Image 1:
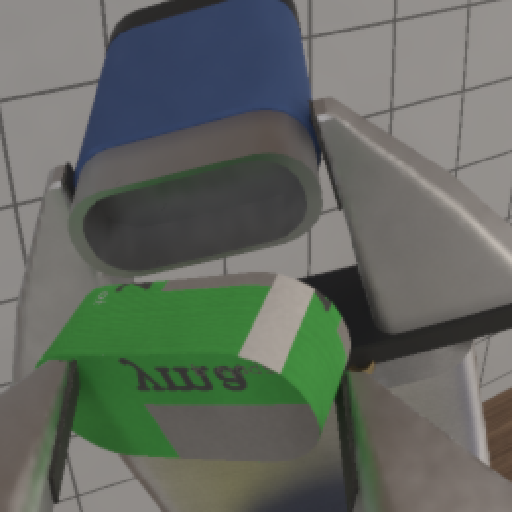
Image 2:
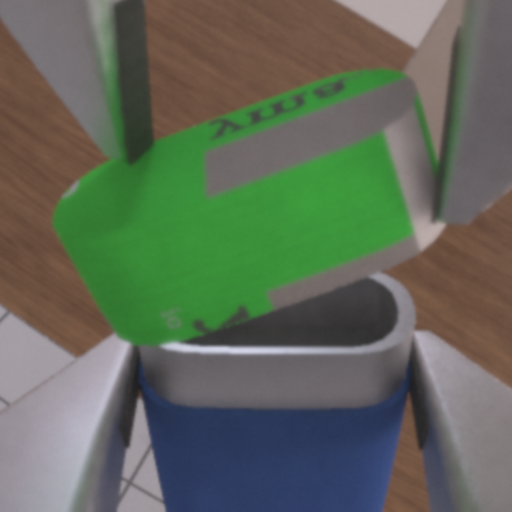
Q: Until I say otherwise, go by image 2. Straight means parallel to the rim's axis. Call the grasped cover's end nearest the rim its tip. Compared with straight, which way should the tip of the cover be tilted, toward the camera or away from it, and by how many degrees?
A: Away from the camera, 4.9°
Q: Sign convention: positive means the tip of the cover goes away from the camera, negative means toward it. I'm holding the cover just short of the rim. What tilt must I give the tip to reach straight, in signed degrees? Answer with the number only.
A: 4.9
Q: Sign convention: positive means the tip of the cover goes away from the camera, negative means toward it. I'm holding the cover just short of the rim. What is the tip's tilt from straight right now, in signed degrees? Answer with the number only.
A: -4.9
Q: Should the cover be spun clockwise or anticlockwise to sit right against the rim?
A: clockwise
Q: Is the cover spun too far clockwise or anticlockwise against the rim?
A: anticlockwise
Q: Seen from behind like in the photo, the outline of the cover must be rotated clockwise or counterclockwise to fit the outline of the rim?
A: clockwise
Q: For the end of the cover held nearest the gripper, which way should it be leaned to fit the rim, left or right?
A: right
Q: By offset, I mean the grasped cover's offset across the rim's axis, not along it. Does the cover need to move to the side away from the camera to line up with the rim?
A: Yes
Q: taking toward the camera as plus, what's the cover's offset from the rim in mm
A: +8.1 mm
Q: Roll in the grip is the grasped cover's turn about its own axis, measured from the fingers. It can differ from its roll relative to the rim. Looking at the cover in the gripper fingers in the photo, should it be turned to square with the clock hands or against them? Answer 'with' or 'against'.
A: with
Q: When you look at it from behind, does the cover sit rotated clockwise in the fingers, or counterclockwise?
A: counterclockwise
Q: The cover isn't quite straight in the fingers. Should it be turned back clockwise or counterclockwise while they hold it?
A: It should be turned back clockwise, 27.2 degrees.
